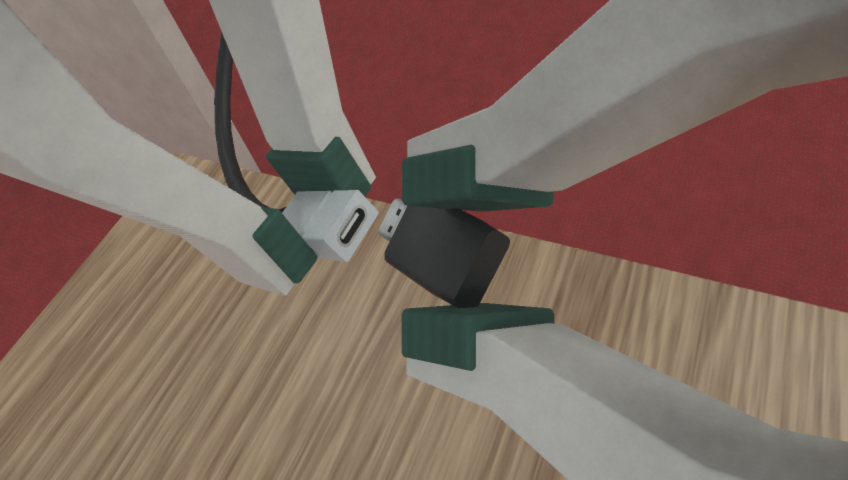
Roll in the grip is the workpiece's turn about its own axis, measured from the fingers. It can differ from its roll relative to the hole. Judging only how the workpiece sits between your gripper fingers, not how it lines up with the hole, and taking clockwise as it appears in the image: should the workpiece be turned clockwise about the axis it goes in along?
No

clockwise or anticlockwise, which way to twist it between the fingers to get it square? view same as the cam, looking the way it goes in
anticlockwise

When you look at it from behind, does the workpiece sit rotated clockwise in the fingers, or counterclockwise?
clockwise

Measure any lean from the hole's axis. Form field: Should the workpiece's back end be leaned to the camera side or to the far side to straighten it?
The back end should be leaned 6.4° to the far side.

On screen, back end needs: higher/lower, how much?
Higher, 17.7°

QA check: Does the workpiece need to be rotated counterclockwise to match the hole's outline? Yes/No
No

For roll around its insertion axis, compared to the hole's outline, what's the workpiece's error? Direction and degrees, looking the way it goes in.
Counterclockwise 20.3°

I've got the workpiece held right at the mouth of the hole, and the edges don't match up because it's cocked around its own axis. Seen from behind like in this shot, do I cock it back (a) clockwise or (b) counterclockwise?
a

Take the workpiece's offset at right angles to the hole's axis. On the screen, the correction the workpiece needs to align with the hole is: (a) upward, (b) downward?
(b) downward

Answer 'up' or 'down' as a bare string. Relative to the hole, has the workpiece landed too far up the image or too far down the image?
up

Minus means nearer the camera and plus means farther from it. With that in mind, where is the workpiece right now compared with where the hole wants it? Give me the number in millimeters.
+1.0 mm
